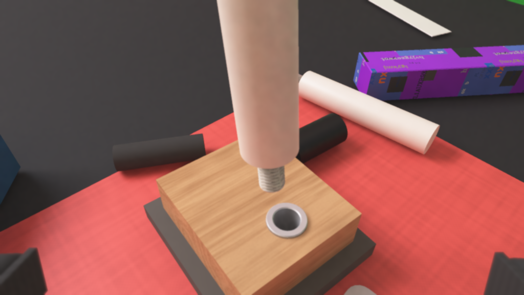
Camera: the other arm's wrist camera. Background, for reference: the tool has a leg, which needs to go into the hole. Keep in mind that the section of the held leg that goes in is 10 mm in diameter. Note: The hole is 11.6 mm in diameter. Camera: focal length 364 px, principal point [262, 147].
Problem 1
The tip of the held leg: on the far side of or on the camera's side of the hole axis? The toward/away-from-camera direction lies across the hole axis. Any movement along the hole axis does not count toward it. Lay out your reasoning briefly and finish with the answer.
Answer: Leading end at [272, 183], hole at [286, 218]
Gap along the axis ≈ 24.2 mm
Pushed straight in, it lands at [270, 221]
Its miss has a component of 4.6 px towards the camera
Scale that way ≈ 1.95 px/mm
Offset = 4.6 / 1.95 = 2.4 mm
Answer: Camera's side
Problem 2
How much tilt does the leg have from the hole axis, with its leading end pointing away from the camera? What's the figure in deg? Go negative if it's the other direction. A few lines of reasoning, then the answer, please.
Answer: If it were straight, the leg would be seen about 42° from end-on
It's seen about 42° from end-on
Its top leans 42 - 42 = 0°
Answer: 0
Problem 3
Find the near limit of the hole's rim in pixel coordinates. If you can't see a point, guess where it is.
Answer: [286, 230]
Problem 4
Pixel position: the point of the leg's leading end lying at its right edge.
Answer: [284, 183]
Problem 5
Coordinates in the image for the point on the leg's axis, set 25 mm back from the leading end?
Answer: [268, 132]
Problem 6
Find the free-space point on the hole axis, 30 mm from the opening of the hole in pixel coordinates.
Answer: [291, 169]
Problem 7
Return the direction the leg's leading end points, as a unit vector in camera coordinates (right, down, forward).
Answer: [0.07, 0.74, 0.67]
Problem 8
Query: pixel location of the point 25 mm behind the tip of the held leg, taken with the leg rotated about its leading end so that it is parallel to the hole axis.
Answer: [274, 132]
